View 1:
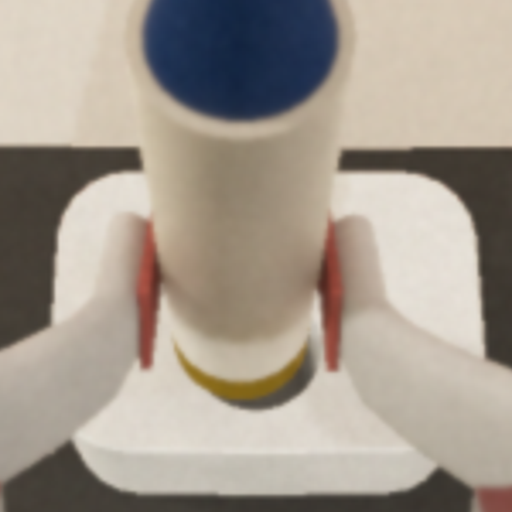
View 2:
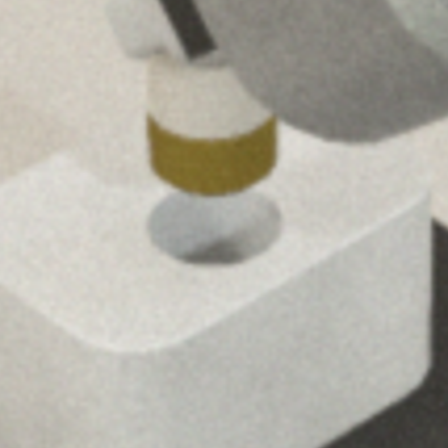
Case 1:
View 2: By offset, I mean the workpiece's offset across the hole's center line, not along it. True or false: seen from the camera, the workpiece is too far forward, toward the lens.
True

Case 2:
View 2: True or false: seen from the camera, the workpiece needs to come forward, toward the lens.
False

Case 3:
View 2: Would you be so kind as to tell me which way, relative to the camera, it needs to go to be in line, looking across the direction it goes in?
Away from the camera
